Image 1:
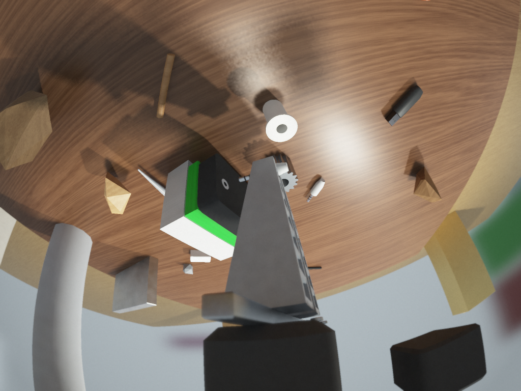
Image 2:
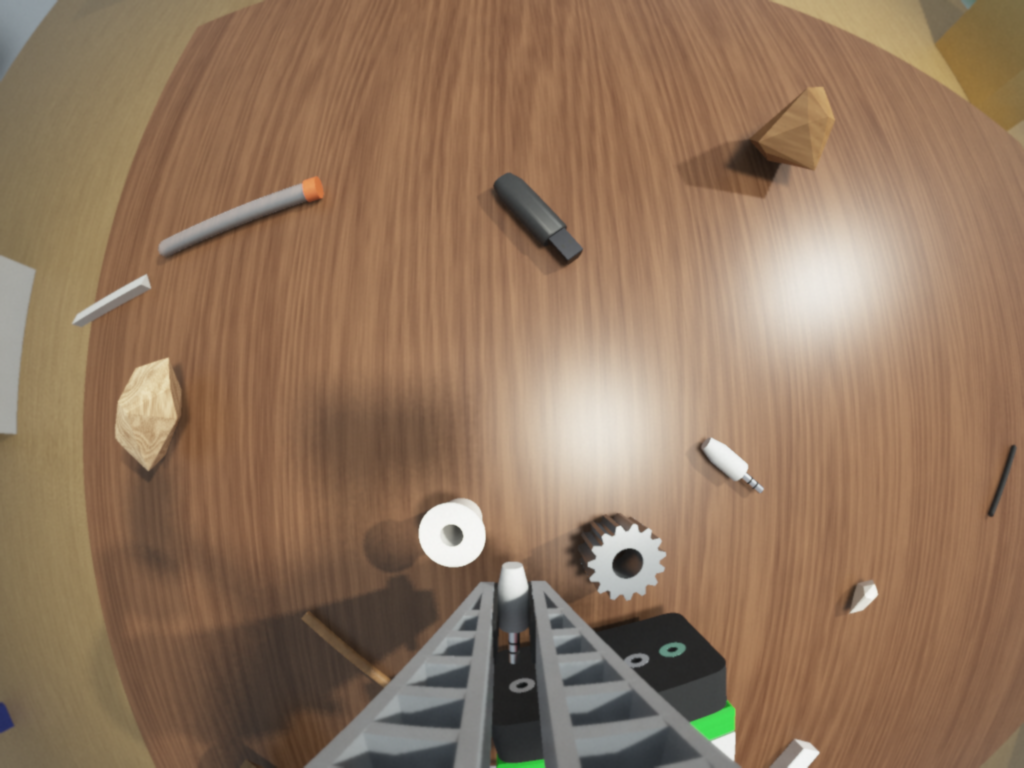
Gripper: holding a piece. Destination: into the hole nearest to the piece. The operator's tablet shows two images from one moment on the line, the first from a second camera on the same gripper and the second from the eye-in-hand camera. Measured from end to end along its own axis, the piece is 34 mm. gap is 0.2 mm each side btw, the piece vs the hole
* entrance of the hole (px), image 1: [225, 184]
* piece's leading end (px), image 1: [239, 180]
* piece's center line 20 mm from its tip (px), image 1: [266, 172]
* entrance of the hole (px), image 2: [522, 685]
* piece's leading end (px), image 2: [514, 661]
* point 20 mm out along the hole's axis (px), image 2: [510, 635]
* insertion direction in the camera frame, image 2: [0.19, 0.98, -0.11]
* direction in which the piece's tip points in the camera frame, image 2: [0.02, 1.00, -0.01]
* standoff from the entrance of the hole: 12 mm
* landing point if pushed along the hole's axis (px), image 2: [521, 691]
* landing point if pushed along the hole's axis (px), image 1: [225, 187]
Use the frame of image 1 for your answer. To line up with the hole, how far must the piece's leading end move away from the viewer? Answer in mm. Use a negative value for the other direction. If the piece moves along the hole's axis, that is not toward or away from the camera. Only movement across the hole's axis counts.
3
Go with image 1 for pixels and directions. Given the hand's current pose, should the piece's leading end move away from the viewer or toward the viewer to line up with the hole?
away
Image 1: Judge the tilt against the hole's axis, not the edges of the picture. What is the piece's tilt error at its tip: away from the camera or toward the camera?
The tip is off by 2° toward the camera.
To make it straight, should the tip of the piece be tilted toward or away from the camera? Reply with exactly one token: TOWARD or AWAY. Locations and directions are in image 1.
AWAY
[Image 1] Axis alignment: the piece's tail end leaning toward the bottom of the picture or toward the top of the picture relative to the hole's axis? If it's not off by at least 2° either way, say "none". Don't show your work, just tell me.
down
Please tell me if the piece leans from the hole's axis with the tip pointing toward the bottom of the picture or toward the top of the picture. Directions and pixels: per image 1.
up
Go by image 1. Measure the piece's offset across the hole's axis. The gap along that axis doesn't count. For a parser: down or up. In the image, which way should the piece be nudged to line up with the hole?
up
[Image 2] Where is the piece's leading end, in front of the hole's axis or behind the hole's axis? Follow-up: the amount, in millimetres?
3 mm in front
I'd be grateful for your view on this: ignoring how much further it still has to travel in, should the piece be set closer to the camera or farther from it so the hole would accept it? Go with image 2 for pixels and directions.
farther
